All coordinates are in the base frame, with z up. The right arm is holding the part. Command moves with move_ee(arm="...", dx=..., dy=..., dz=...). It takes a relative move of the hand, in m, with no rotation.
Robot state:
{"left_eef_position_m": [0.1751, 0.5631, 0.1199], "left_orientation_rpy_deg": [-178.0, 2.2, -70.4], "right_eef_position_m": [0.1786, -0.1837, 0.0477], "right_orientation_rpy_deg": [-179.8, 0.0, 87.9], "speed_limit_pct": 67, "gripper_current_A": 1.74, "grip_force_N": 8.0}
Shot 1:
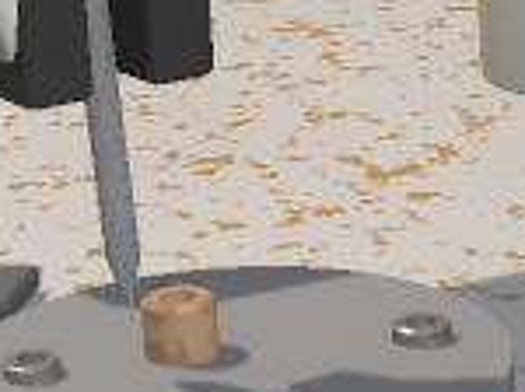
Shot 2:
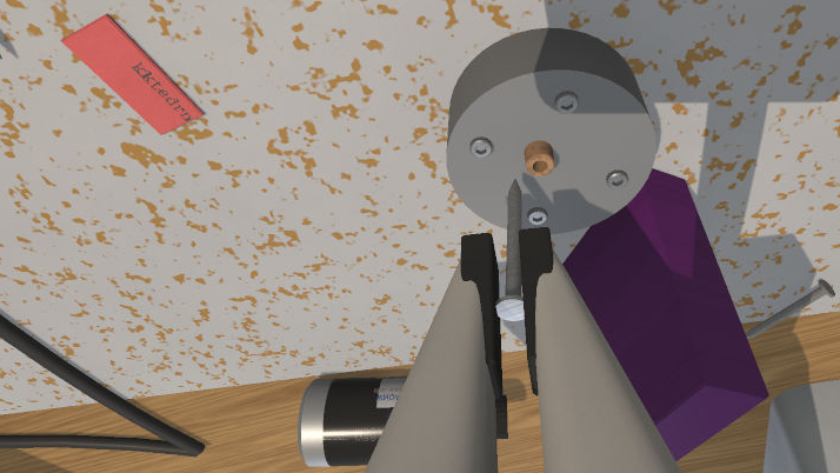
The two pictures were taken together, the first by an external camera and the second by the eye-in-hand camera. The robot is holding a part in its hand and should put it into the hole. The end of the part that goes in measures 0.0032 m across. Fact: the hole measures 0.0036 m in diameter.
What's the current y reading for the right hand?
-0.1837
